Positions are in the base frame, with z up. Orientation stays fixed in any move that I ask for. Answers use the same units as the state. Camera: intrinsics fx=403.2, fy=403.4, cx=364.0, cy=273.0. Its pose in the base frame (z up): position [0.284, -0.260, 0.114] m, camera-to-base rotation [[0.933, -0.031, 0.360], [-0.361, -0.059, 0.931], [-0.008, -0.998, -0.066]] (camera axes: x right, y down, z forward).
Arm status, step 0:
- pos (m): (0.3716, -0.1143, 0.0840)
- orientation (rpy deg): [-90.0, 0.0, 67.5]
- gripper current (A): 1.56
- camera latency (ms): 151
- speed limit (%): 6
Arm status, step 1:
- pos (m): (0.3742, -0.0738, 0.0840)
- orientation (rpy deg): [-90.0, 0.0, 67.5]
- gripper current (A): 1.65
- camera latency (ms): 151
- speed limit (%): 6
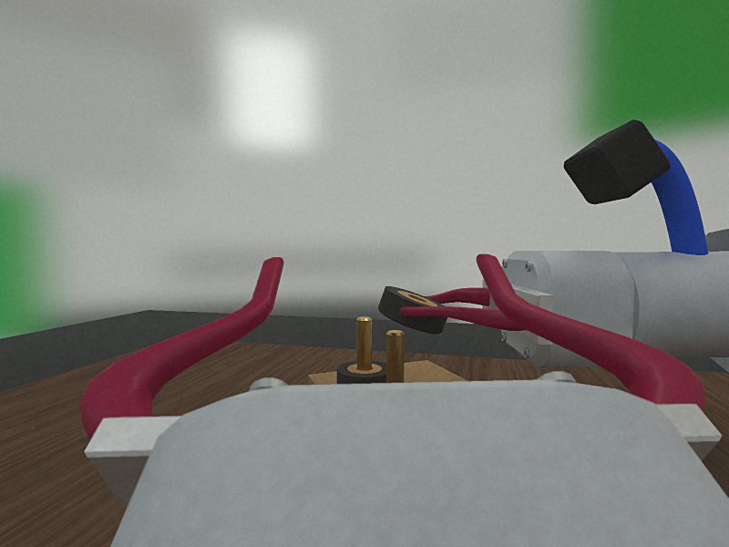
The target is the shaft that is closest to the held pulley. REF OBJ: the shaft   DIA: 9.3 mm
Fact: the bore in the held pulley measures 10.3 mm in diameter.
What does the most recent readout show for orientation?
[-90.0, 0.0, 67.5]
